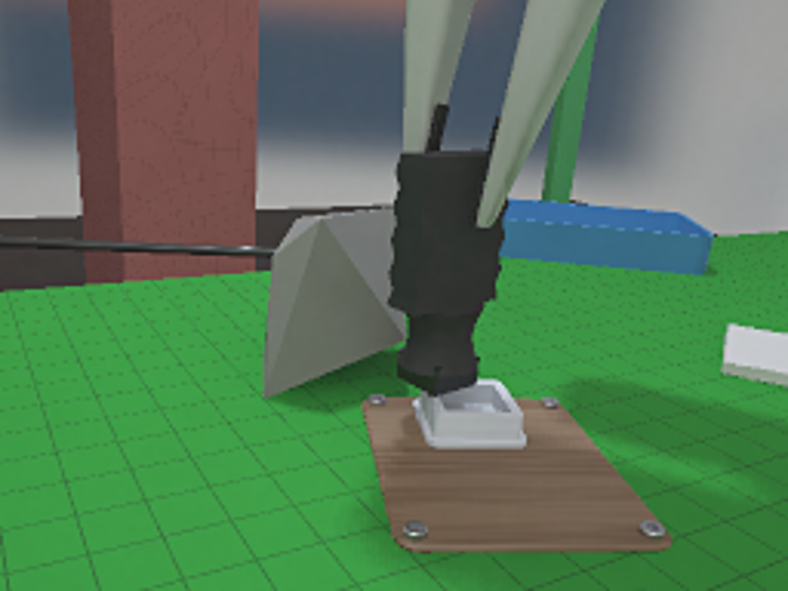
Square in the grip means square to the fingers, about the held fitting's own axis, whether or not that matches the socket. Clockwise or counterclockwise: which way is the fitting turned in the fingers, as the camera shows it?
clockwise
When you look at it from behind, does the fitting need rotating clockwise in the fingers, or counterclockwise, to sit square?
counterclockwise
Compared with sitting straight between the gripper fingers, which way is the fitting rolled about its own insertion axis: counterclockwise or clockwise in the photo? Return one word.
clockwise
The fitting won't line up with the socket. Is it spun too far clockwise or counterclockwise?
It's spun 31.4° too far counterclockwise.
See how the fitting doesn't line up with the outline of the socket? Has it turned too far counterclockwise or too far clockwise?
counterclockwise
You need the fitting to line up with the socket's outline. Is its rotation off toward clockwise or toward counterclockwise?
It's off toward counterclockwise.
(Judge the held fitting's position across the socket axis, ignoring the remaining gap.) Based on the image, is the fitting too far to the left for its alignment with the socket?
Yes
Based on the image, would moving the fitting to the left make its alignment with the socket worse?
Yes
